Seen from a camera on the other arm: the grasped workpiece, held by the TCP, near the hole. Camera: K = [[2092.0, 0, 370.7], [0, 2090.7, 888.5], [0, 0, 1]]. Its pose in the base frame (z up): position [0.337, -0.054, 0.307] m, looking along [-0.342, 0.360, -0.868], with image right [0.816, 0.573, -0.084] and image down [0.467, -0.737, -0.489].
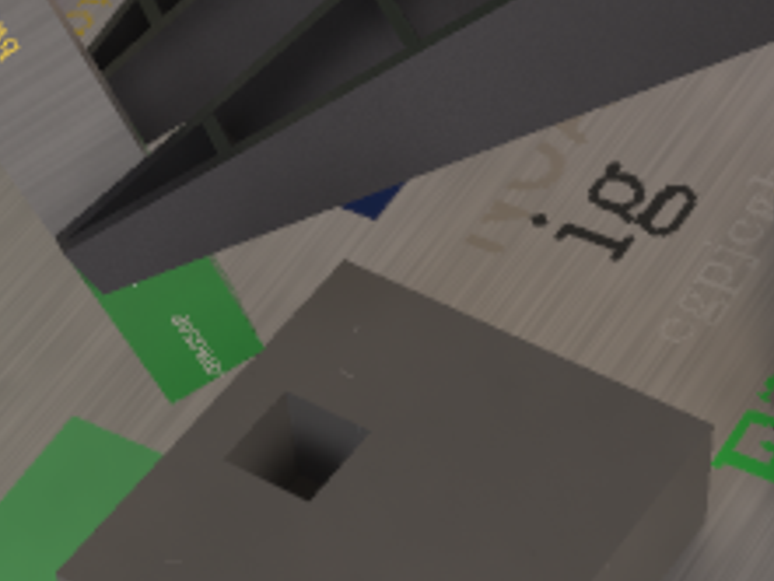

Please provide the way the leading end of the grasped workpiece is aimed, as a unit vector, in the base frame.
[0.20, 0.19, -0.96]
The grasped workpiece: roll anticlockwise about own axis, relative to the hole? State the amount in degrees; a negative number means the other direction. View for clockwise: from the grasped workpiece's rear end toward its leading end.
-34
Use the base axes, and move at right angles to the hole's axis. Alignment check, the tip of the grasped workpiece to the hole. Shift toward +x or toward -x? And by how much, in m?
+x, 0.0082 m
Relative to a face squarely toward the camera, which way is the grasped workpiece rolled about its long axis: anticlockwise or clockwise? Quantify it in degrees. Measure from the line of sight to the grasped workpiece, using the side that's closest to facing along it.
Clockwise, 5°
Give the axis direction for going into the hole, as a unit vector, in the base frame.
[0.00, 0.00, -1.00]
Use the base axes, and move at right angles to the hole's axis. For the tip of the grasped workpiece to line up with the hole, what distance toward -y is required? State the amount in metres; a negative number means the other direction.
-0.0067
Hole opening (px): (296, 445)
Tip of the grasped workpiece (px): (204, 347)
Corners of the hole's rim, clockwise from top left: (285, 390), (371, 431), (308, 502), (222, 459)
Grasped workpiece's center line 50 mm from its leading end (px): (30, 83)
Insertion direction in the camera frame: [0.08, 0.49, 0.87]
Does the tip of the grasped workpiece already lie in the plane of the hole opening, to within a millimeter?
No
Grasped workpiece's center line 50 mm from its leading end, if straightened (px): (140, 51)
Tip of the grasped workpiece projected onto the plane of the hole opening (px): (227, 453)
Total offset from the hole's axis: 0.0105 m
